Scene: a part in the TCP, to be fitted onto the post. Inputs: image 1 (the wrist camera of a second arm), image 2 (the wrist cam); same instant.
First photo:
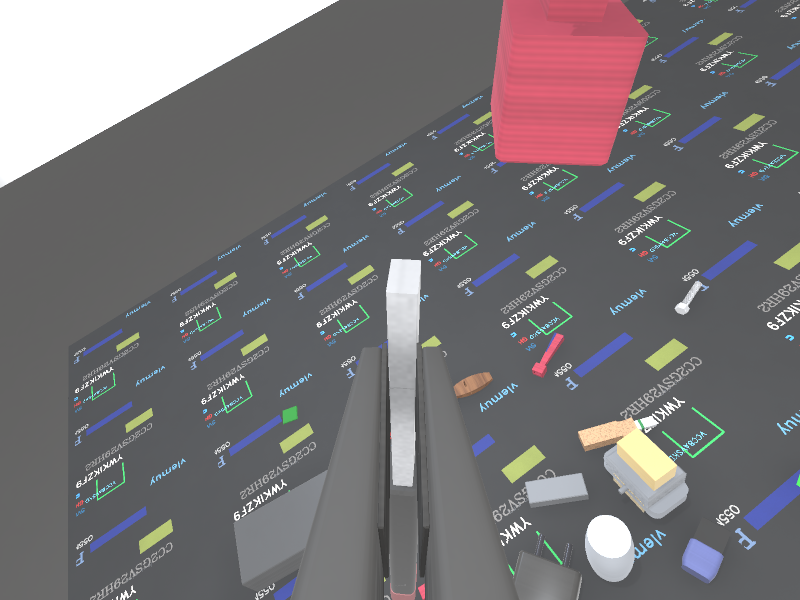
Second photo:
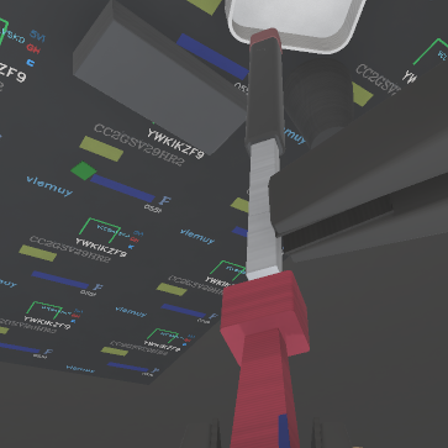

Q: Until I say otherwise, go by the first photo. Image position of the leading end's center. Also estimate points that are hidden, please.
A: (543, 133)

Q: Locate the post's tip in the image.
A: (404, 275)

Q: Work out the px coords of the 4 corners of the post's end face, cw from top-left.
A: (391, 258), (421, 260), (418, 294), (385, 292)

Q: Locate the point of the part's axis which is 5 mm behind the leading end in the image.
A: (557, 66)

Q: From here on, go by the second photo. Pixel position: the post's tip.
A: (264, 277)

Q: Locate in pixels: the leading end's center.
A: (265, 297)

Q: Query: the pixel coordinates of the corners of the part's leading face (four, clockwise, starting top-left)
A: (221, 286), (291, 267), (307, 308), (241, 325)

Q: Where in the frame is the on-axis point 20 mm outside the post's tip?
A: (263, 357)

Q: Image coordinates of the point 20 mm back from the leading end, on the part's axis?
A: (266, 408)

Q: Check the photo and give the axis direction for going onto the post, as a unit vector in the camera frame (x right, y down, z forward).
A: [0.00, -0.71, 0.71]

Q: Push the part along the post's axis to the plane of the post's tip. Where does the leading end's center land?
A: (265, 220)

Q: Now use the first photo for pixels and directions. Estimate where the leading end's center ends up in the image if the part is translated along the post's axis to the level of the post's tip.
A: (505, 308)

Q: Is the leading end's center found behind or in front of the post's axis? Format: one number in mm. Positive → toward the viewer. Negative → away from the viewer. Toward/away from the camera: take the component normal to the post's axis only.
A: 4

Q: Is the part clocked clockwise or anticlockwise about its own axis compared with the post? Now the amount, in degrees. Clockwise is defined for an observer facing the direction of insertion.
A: 0°

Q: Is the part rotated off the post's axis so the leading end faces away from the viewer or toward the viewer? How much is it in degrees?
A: 0°

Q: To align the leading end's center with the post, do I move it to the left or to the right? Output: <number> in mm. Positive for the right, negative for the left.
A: -12

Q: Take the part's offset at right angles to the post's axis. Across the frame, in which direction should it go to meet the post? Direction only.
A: left
